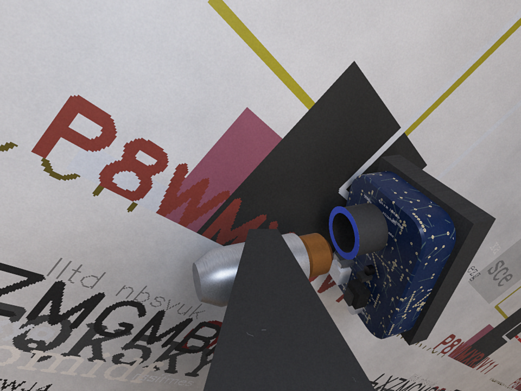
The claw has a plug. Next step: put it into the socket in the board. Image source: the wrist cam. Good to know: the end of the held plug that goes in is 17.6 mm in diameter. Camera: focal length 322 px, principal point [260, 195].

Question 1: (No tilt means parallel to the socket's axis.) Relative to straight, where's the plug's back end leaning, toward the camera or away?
It's leaning toward the camera.

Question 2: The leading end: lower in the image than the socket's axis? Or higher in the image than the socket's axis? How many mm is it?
6 mm lower

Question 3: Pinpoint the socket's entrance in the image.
[343, 232]

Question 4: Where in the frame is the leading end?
[324, 252]

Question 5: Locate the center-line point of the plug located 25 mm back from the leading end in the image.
[271, 264]

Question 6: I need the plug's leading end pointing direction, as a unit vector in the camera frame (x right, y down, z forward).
[0.91, -0.13, 0.39]

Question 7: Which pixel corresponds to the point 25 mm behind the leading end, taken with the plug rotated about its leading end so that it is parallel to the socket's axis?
[269, 264]

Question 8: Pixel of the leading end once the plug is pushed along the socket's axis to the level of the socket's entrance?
[346, 247]
